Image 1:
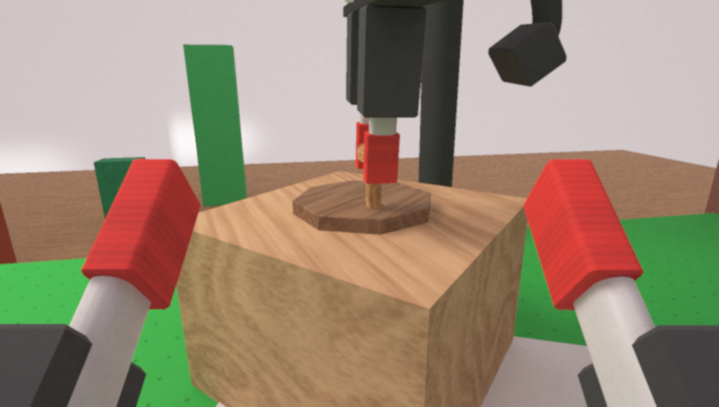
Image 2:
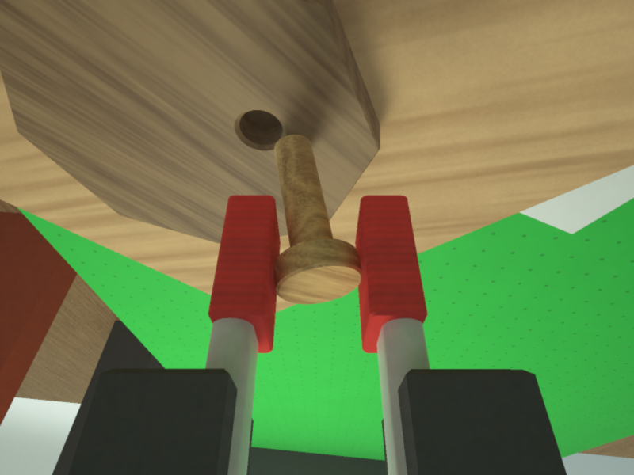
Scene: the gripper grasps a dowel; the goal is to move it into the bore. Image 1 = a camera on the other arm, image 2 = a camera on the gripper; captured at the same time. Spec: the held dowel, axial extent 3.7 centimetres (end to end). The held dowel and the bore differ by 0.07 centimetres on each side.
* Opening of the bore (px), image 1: x=376, y=203
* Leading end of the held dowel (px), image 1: x=373, y=205
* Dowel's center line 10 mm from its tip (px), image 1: x=373, y=191
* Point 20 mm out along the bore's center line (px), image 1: x=376, y=170
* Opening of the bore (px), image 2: x=260, y=130
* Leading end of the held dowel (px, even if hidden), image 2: x=292, y=146
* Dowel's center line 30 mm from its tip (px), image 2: x=314, y=256
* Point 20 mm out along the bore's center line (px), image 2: x=243, y=195
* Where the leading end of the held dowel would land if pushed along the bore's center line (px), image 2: x=293, y=142
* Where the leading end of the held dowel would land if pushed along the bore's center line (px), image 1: x=373, y=207

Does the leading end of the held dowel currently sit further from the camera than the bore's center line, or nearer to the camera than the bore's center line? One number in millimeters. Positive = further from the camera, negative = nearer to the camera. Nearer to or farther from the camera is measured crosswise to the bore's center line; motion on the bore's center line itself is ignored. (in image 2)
1.0

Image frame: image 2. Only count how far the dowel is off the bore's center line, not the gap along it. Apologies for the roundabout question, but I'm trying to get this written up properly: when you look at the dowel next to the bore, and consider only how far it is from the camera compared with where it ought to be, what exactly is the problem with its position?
It's too far from the camera

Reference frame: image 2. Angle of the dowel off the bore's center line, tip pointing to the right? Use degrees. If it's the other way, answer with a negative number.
-16

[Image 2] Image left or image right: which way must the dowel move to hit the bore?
Image left

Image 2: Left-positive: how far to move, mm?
7.9 mm

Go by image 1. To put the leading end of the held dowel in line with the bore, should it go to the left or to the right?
Right

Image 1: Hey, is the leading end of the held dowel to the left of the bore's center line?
Yes
